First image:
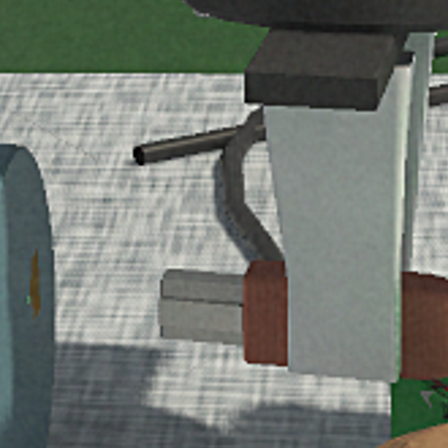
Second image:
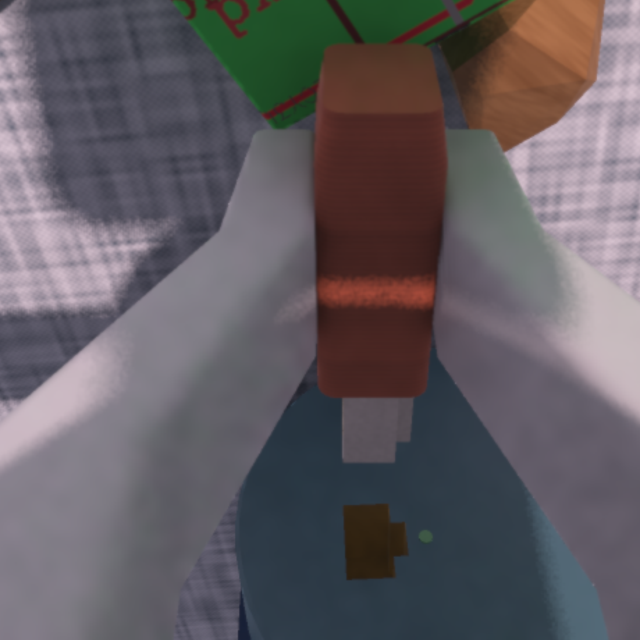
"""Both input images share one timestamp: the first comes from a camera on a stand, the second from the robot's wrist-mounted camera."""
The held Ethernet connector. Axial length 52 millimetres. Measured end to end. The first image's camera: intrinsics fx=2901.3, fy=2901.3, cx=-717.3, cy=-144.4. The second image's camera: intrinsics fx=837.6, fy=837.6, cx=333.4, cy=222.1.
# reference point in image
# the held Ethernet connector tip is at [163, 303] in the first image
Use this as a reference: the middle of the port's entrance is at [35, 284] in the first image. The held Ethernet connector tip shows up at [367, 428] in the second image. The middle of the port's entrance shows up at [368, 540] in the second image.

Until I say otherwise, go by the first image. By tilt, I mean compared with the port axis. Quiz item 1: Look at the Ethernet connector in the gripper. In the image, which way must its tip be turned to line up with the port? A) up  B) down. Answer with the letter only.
B
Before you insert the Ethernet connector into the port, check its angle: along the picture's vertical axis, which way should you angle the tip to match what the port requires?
Down
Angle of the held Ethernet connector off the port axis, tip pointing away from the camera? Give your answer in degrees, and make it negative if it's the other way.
1
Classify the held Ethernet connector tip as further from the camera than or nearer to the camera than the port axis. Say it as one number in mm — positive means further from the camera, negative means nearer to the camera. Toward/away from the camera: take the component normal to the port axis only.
1
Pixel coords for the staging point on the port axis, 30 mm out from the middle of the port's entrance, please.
[199, 293]
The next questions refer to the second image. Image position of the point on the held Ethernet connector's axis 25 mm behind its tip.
[372, 286]
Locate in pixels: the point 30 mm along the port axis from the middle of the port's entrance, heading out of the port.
[369, 410]
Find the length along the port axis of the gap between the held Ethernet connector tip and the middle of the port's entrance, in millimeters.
23
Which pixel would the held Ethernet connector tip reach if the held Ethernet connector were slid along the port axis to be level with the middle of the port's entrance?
[367, 526]
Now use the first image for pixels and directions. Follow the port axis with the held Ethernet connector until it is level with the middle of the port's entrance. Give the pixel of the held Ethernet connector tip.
[36, 296]
